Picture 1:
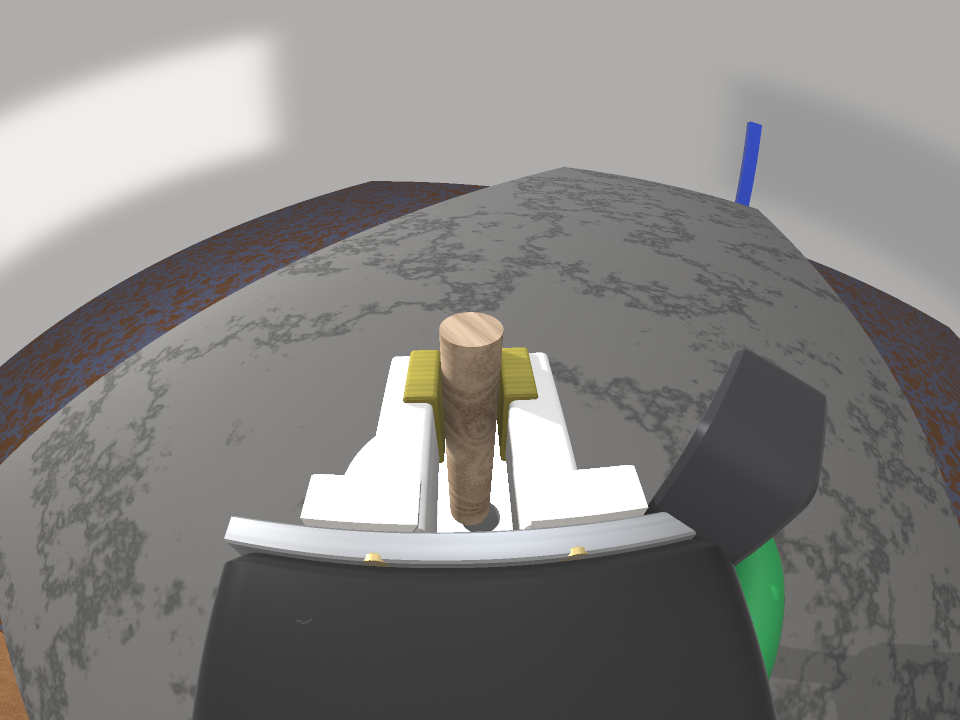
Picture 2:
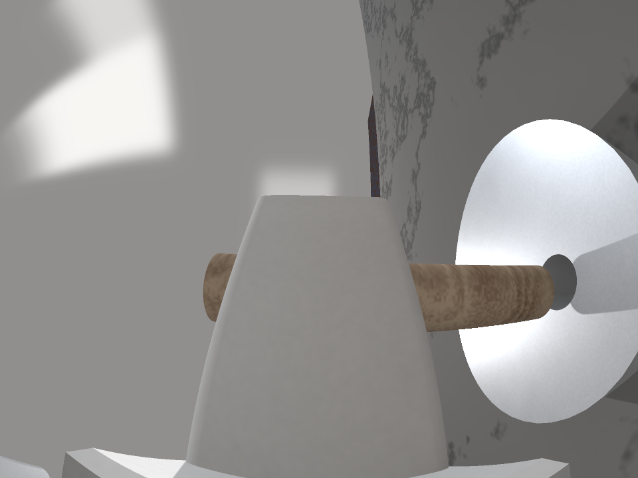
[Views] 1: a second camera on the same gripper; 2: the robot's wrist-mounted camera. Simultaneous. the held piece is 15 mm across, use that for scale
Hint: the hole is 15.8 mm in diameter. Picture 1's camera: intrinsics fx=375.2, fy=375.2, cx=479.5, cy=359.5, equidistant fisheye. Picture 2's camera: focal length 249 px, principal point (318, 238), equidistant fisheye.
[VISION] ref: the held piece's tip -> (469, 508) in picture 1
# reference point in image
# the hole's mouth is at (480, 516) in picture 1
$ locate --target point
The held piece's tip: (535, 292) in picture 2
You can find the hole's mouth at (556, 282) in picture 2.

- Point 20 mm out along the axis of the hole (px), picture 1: (480, 489)
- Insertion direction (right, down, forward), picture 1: [0.00, 0.81, 0.59]
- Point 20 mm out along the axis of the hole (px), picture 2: (510, 284)
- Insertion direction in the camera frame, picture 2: [1.00, 0.05, -0.05]
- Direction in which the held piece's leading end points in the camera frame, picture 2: [1.00, 0.05, -0.01]
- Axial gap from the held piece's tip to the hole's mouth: 6.7 mm
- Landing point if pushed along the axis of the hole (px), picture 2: (548, 291)
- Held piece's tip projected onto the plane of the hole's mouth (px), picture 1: (470, 516)

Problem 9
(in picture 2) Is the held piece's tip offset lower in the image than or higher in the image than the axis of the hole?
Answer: Lower

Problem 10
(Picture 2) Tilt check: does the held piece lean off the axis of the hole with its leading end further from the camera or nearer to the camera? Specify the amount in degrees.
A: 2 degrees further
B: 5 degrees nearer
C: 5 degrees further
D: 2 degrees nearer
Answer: A

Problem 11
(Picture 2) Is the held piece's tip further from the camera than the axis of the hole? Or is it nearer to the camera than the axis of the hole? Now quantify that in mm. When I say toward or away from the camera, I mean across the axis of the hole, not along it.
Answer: Further, 3.4 mm

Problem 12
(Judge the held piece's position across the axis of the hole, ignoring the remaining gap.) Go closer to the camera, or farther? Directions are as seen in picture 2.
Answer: Closer.
